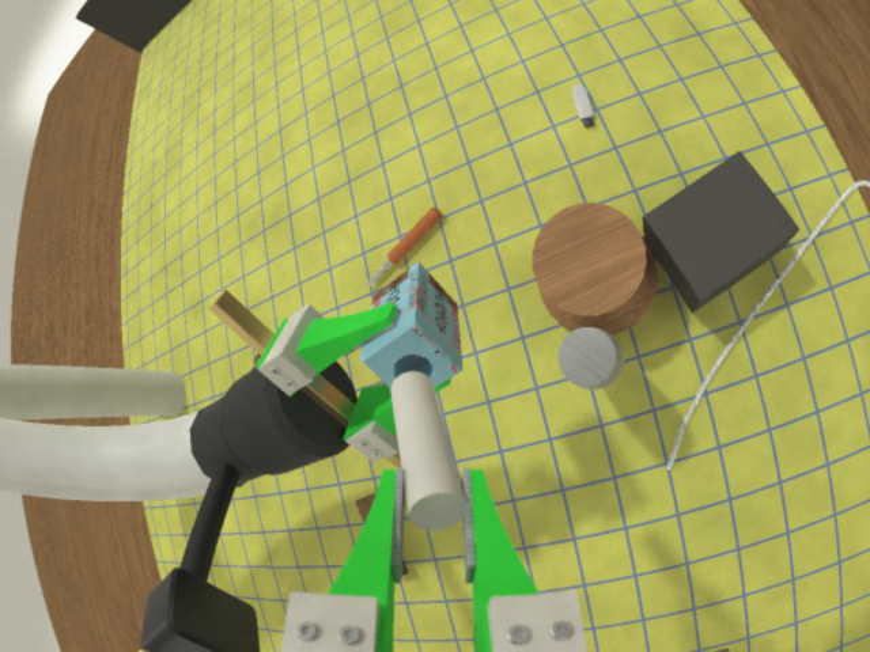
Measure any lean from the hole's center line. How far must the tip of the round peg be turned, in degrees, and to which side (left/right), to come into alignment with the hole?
8 degrees, right

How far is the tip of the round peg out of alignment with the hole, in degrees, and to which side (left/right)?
8 degrees, left

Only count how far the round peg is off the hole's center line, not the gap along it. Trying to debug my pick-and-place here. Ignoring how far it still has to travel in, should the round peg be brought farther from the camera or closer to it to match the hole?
Farther

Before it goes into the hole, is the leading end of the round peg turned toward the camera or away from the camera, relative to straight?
away

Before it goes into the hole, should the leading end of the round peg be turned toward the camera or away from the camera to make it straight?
toward

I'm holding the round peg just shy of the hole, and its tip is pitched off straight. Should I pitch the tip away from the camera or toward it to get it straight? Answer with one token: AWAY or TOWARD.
TOWARD
